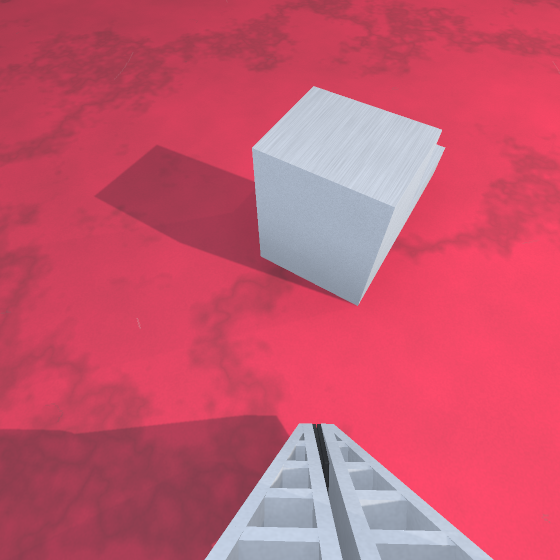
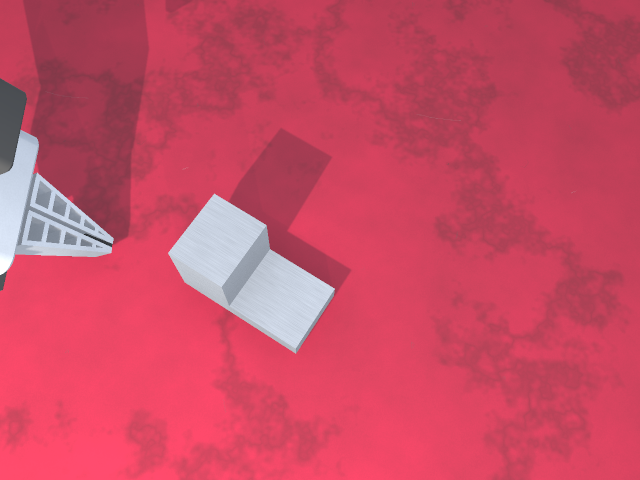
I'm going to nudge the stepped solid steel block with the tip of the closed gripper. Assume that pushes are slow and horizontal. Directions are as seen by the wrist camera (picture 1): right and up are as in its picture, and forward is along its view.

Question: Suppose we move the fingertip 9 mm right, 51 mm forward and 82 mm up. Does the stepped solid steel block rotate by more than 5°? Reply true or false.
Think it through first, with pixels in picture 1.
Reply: The push goes from (315, 449) to (325, 206).
In picture 1, it goes mostly up.
The center of mass is at (349, 194). Projected to the push's height, it's at (344, 216).
The push's line passes left of the center of mass.
Pushing up, left of the center of mass, turns it clockwise.
Answer: true

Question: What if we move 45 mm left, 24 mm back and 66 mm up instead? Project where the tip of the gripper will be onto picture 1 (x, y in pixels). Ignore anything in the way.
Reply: (132, 212)
